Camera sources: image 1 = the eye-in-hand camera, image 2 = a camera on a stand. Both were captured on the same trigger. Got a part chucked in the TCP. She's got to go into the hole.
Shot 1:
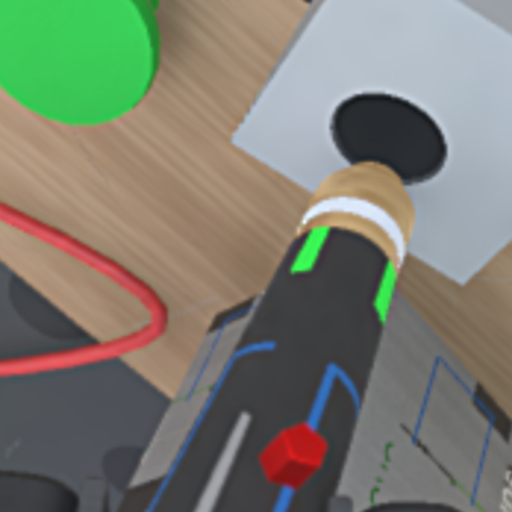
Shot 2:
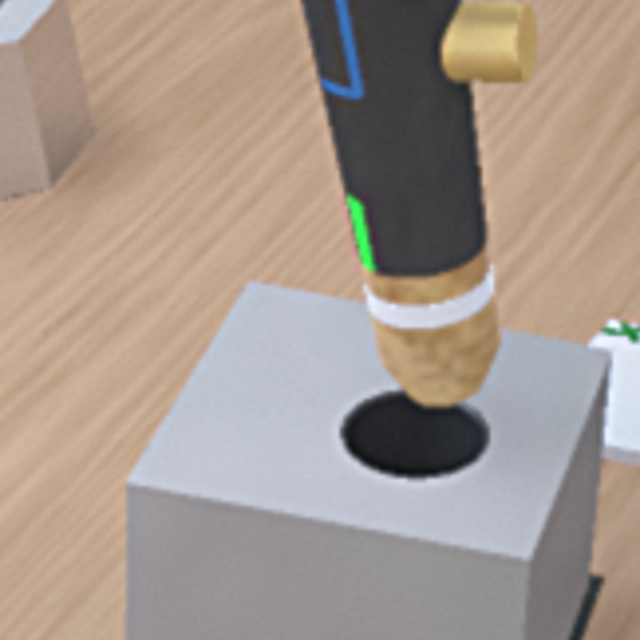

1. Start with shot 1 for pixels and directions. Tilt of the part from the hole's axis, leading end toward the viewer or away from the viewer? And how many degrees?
Away, 11.1 degrees
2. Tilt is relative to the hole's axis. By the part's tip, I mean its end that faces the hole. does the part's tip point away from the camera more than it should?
yes
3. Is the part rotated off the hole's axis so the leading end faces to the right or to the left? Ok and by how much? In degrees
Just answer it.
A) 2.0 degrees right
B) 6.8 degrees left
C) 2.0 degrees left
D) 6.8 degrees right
C
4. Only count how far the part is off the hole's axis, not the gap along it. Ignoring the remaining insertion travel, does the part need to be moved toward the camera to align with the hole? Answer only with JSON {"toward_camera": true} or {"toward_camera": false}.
{"toward_camera": true}
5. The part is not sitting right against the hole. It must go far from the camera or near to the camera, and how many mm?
Near to the camera, by 2.6 mm.
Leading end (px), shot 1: (372,188)
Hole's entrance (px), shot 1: (388,139)
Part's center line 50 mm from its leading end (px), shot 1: (246,501)
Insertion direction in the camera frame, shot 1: [0.39, -0.59, 0.71]
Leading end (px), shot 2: (446,383)
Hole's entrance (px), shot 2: (415,433)
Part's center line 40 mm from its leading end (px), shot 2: (386,24)
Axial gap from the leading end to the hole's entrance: 0.58 cm
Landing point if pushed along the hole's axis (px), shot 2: (443,430)
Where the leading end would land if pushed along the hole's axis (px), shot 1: (387,156)
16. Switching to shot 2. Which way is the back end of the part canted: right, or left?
It's canted left.
